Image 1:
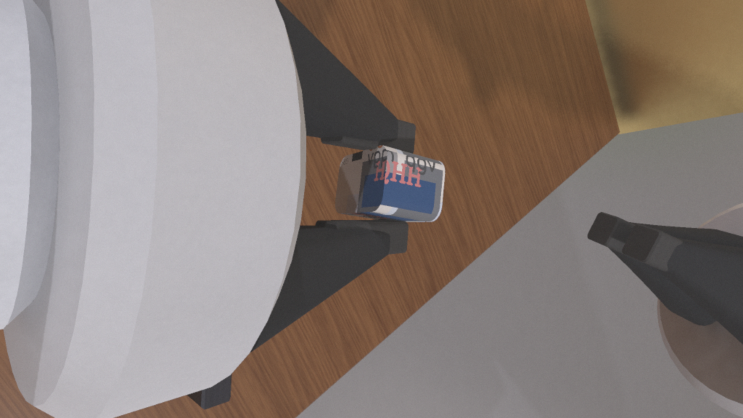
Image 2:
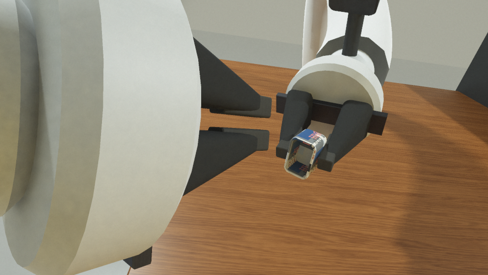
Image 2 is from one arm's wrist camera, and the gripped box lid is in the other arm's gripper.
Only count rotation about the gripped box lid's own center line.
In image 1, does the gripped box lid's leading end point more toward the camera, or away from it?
Away
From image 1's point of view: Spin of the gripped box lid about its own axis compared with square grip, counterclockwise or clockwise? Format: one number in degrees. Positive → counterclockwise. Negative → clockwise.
6
